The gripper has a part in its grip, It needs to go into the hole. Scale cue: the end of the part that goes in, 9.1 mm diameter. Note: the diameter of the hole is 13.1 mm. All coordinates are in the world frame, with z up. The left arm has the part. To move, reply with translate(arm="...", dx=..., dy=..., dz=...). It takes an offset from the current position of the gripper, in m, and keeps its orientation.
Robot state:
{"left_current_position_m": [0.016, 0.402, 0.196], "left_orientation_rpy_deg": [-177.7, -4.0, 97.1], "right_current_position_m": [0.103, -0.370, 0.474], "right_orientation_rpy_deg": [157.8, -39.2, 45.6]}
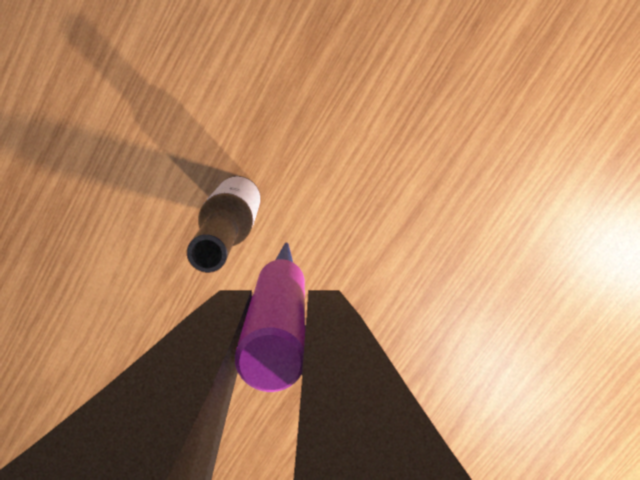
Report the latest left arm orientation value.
[-177.7, -4.0, 97.1]
